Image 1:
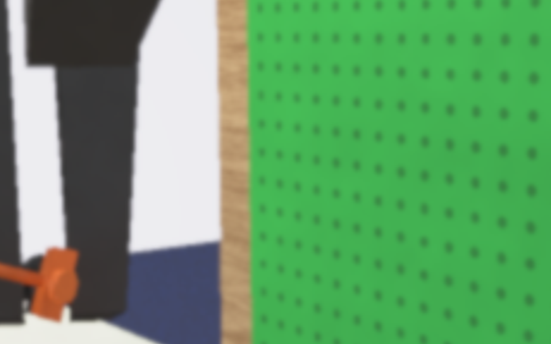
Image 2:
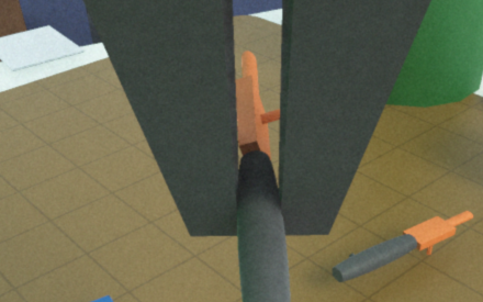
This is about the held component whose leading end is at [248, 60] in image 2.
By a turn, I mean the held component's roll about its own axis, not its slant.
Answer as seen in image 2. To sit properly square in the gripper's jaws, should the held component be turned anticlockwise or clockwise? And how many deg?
16° clockwise

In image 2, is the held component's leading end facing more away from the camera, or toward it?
away

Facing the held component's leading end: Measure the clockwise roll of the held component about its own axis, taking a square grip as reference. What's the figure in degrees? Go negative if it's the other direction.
+16

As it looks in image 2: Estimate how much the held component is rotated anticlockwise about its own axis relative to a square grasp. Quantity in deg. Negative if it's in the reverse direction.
+16
